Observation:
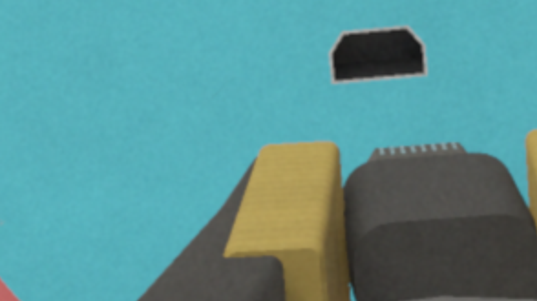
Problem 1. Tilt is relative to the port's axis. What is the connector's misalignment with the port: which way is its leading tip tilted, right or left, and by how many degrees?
Left, 3 degrees

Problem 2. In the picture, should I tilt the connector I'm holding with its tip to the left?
No

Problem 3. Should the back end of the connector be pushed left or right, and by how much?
Left, 3°

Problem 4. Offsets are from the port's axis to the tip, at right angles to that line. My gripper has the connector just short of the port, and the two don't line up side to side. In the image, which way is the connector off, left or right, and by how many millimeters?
Right, 5 mm

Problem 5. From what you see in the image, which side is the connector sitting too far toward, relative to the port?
The right

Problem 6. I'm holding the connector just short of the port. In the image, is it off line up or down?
down
